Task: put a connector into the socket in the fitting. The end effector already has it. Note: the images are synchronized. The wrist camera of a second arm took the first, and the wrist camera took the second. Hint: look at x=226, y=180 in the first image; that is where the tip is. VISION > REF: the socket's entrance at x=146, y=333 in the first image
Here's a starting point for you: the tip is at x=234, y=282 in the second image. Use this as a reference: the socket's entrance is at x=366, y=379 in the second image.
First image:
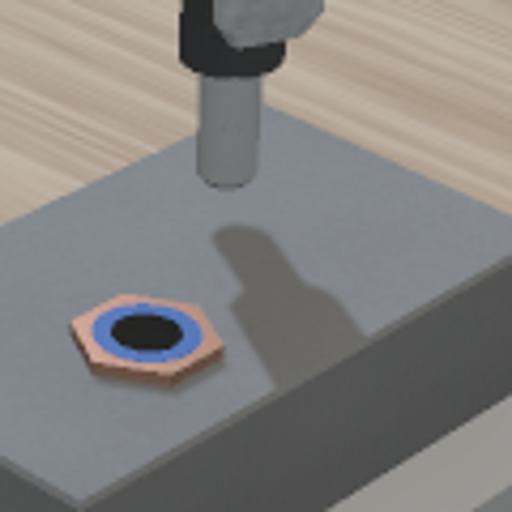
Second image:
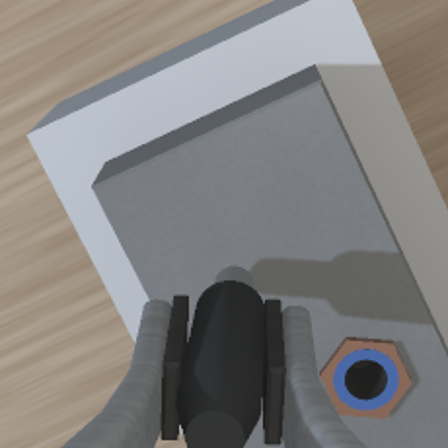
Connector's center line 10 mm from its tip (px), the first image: x=231, y=68
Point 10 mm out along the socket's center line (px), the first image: x=154, y=220
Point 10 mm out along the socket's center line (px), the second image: x=374, y=411
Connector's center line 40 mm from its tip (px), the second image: x=216, y=425
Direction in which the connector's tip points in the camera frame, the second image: [0.05, -0.21, 0.98]
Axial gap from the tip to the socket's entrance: 2 mm
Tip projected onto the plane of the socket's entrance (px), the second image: x=234, y=277
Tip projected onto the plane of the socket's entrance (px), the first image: x=224, y=202
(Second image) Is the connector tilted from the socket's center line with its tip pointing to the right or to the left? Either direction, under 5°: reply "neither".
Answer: neither
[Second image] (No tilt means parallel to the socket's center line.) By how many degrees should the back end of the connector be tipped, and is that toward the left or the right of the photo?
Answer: 2°, toward the right.
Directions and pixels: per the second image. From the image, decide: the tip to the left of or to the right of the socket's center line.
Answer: Left
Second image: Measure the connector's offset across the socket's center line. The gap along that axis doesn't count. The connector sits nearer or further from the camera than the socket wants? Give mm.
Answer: Nearer, 17 mm.
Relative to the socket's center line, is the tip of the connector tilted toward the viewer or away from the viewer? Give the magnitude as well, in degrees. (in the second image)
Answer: Toward, 1°
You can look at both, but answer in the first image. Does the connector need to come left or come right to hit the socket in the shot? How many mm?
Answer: Left, 6 mm
